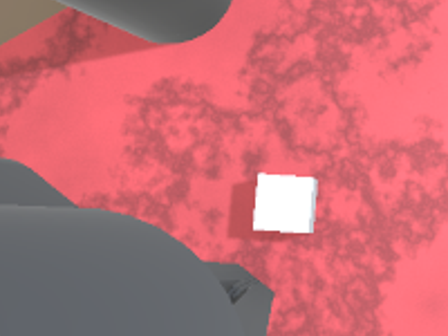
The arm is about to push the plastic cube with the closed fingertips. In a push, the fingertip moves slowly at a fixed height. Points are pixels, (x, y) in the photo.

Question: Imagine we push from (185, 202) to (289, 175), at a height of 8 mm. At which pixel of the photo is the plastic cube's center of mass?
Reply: (286, 203)

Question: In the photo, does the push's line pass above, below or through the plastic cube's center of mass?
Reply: Above it

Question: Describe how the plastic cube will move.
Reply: It slides, and turns clockwise by about 35° (seen from above).
